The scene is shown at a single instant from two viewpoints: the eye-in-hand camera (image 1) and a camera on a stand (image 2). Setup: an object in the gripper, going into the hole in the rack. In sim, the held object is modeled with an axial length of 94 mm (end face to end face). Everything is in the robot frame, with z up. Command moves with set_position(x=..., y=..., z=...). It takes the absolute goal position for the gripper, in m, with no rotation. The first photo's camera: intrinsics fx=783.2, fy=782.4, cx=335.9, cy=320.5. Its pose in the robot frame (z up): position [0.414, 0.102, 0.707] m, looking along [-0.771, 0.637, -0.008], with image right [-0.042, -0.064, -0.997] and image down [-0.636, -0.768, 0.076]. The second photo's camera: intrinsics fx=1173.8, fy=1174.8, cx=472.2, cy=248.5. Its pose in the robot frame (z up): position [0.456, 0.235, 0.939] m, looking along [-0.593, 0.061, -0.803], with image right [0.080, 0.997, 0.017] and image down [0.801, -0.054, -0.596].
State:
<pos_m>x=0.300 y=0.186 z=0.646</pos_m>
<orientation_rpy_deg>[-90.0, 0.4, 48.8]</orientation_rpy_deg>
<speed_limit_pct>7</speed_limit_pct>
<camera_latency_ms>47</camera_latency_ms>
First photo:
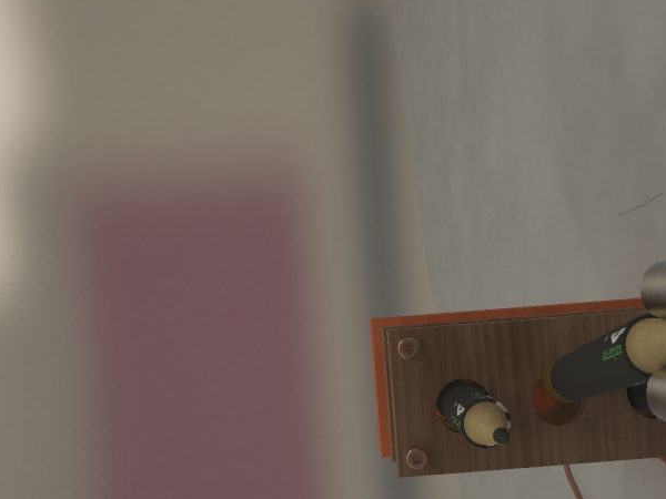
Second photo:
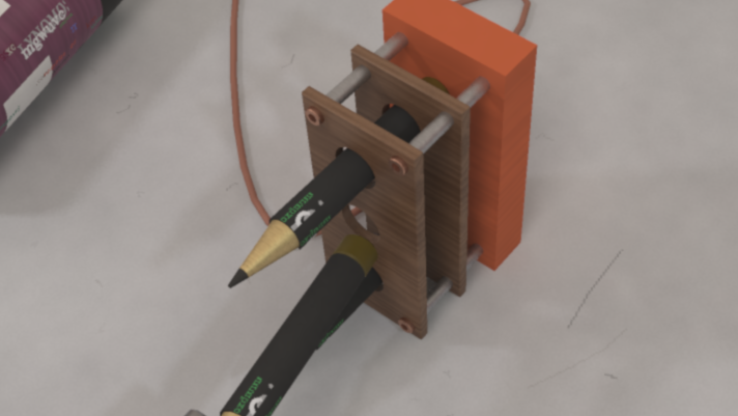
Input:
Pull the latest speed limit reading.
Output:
7%

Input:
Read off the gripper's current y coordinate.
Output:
0.186 m
